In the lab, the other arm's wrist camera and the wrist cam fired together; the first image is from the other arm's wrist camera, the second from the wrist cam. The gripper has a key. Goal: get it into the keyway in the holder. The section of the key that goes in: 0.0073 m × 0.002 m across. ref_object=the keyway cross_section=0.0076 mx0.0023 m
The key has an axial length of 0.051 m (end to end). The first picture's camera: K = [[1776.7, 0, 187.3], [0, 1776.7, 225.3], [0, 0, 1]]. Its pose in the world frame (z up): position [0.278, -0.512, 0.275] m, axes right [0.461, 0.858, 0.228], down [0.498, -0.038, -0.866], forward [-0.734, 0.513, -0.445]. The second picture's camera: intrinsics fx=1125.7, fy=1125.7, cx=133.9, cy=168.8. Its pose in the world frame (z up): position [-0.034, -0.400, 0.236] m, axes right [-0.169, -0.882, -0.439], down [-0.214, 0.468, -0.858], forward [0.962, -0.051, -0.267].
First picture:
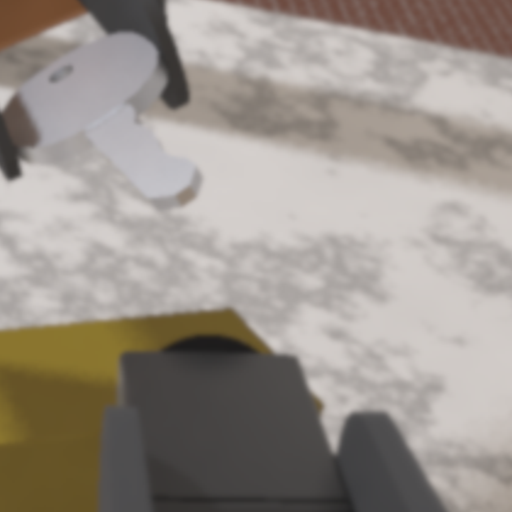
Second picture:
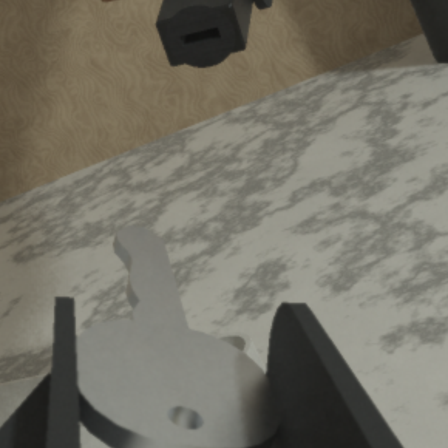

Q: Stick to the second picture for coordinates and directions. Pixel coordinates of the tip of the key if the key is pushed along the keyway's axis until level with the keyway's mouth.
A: (185, 36)

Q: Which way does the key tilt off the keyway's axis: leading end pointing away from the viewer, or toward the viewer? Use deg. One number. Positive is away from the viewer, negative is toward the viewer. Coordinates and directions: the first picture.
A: 9

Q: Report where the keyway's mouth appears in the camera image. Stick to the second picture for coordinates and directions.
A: (200, 36)

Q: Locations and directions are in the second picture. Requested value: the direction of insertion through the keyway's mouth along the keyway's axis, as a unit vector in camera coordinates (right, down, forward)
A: [0.15, -0.55, 0.82]

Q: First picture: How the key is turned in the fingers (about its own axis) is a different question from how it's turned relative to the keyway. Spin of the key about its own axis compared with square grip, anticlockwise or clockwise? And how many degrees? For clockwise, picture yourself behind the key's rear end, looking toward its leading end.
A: Clockwise, 10 degrees

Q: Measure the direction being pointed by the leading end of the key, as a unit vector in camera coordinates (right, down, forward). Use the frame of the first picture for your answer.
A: [0.36, 0.36, -0.86]

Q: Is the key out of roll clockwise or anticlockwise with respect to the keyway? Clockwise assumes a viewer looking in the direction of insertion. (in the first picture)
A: Clockwise

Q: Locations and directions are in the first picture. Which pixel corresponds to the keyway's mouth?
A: (206, 406)

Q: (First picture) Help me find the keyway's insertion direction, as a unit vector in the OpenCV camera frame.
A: [0.07, 0.29, -0.95]

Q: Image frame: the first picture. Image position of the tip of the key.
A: (185, 196)

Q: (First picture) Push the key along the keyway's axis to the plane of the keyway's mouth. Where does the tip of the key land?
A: (239, 397)

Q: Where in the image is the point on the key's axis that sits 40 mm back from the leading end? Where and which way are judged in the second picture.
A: (173, 394)

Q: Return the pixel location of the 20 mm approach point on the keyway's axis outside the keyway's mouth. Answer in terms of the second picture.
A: (188, 89)

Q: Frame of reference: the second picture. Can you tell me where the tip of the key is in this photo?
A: (135, 232)

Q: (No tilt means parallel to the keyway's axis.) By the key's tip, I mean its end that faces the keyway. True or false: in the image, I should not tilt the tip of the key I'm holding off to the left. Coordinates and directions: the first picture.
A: False

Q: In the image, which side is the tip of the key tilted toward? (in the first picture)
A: Right

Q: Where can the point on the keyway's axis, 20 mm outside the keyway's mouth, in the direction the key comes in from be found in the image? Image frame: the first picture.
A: (189, 325)

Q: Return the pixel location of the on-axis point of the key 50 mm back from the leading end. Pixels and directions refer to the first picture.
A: (58, 75)

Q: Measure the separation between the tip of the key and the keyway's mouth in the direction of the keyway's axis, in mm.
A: 62.3 mm
